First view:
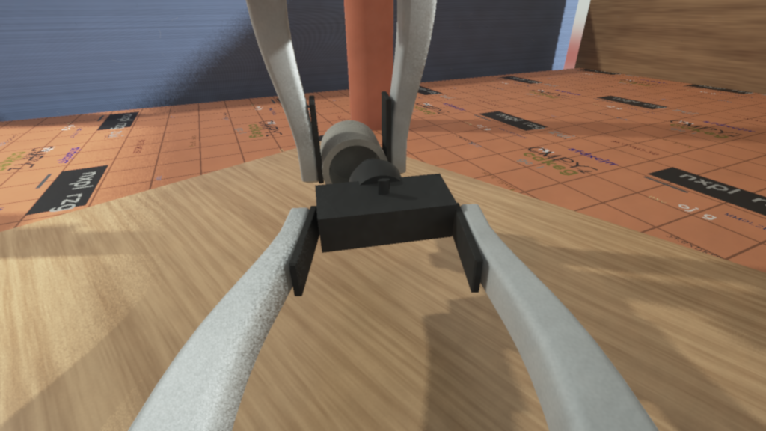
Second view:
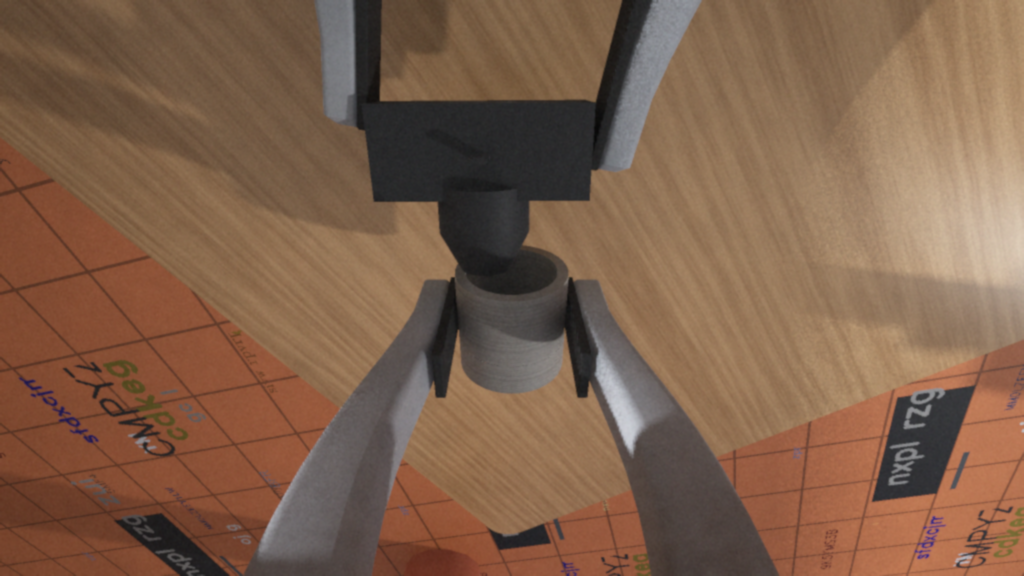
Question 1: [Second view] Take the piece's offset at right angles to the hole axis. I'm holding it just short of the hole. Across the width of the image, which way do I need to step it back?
To the right.

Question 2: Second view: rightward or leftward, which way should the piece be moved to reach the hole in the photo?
rightward

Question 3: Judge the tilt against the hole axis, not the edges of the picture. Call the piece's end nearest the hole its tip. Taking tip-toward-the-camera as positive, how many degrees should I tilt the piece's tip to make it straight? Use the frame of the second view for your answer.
-8.3 degrees
